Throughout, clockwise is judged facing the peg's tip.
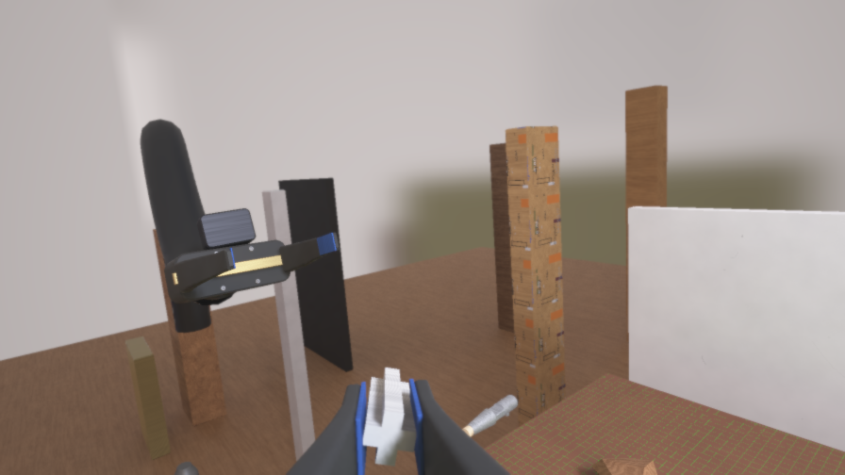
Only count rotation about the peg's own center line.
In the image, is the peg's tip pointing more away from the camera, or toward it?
Away
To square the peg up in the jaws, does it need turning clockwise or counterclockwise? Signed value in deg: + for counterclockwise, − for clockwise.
-12
